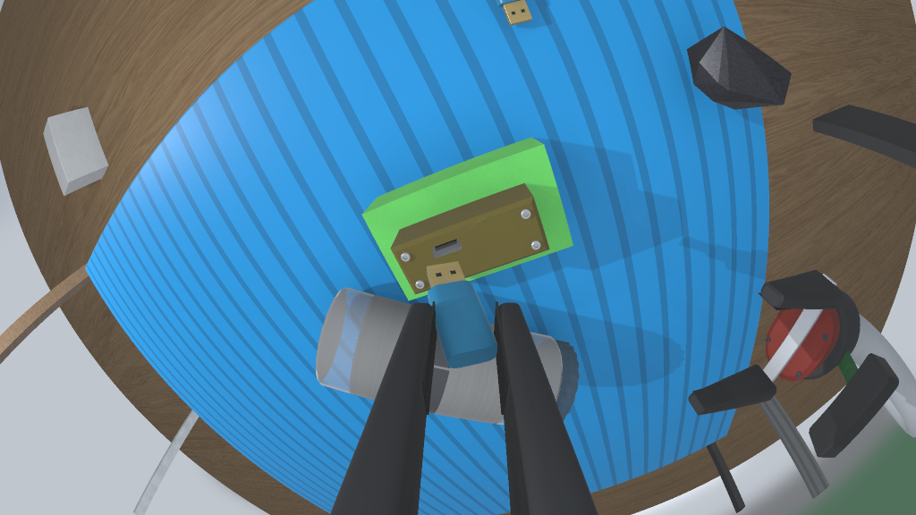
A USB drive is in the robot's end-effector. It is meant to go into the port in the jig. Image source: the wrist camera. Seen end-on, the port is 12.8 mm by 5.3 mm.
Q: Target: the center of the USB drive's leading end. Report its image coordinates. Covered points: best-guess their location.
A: [442, 267]
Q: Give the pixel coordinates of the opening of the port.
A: [446, 248]
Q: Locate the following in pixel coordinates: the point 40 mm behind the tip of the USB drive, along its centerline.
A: [473, 356]
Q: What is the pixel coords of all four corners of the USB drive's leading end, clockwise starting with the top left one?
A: [426, 265], [458, 260], [458, 269], [427, 274]
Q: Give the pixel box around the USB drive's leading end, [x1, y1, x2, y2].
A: [426, 260, 458, 274]
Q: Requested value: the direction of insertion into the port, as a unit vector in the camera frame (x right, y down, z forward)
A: [0.03, -0.45, 0.89]
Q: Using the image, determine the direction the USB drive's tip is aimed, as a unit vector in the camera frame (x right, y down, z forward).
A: [-0.26, -0.63, 0.73]
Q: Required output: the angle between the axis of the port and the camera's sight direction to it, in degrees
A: 25.5 degrees
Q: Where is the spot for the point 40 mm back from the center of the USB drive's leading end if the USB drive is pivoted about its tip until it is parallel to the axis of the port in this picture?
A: [432, 338]
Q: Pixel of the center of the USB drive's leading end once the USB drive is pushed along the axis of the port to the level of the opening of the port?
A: [445, 244]
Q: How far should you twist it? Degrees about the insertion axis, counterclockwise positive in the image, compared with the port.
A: +21.2
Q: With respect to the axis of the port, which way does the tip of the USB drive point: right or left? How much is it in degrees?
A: left, 18.1 degrees
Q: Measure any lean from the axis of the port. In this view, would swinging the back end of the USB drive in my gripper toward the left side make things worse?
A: No
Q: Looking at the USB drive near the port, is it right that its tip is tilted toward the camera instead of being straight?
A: Yes
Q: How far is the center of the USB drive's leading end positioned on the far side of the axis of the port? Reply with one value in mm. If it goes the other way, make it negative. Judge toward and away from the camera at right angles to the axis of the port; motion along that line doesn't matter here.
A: -2
